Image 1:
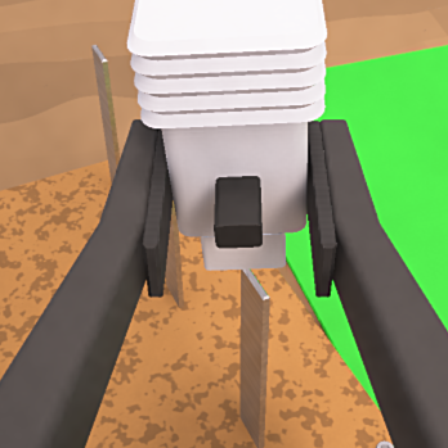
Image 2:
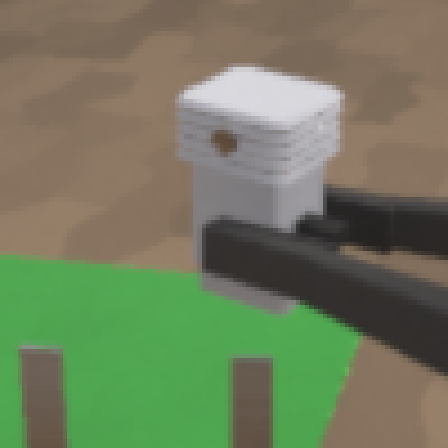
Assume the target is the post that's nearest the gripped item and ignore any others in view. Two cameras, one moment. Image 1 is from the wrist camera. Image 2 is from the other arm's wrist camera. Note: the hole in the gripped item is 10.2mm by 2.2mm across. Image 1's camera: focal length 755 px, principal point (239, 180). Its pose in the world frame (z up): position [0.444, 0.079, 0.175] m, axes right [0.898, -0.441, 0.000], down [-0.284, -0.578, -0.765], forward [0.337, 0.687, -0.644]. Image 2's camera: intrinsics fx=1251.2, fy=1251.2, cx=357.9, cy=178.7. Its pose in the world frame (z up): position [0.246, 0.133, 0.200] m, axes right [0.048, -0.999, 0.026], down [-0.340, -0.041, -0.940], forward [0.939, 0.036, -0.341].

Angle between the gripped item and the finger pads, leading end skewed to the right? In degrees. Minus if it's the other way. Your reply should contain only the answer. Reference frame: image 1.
+3.3
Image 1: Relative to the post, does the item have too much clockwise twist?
Yes.
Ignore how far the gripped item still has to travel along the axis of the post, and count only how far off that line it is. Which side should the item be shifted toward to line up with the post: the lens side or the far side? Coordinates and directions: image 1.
the far side
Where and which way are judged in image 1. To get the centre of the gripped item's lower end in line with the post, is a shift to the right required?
yes
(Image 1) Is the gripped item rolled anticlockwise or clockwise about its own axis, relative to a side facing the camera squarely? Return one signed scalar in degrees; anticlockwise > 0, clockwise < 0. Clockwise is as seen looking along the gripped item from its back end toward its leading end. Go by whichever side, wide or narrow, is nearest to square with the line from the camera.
-2.8
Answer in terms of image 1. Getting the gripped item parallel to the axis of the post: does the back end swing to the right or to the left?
right
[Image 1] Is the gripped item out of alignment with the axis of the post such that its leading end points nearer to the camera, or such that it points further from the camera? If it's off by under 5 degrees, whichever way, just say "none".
none
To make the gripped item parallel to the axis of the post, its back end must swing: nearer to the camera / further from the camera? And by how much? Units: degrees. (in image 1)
further, 3.5 degrees
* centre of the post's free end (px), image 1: (255, 280)
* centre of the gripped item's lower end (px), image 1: (244, 222)
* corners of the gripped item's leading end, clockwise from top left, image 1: (207, 181), (280, 178), (286, 268), (204, 271)
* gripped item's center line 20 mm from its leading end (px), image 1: (237, 132)
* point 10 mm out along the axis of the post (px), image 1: (255, 242)
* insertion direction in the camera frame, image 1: [0.00, 0.77, 0.64]
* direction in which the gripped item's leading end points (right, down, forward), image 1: [0.06, 0.72, 0.69]
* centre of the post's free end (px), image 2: (252, 356)
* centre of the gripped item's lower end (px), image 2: (256, 290)
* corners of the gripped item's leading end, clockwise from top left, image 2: (197, 289), (232, 264), (315, 291), (282, 318)
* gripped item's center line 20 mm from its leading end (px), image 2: (258, 205)
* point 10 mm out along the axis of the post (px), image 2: (251, 315)
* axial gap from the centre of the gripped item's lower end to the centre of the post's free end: 17.5 mm
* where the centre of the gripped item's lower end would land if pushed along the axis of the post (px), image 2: (256, 363)
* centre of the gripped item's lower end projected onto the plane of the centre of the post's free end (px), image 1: (244, 290)
